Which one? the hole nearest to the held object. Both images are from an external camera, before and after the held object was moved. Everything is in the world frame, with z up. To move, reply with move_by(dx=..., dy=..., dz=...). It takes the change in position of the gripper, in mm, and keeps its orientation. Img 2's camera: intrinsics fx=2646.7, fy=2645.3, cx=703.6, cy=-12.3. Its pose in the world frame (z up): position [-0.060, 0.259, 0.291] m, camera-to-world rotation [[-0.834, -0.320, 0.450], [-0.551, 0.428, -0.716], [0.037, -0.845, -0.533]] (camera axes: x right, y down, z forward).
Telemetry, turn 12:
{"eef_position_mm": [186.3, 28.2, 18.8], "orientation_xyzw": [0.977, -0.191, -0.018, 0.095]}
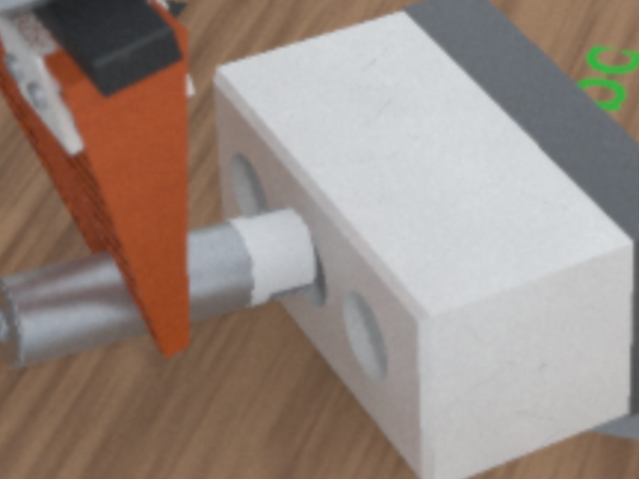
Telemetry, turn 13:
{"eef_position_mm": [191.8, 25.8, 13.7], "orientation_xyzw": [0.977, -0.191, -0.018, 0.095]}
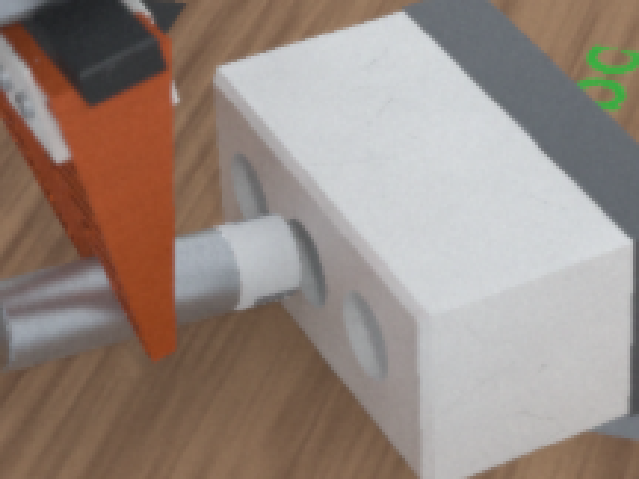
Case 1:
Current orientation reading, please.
[0.977, -0.191, -0.018, 0.095]
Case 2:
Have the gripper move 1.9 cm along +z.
move_by(dx=0.0, dy=0.0, dz=19.0)
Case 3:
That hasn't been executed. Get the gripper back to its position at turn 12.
move_by(dx=-5.5, dy=2.4, dz=5.1)
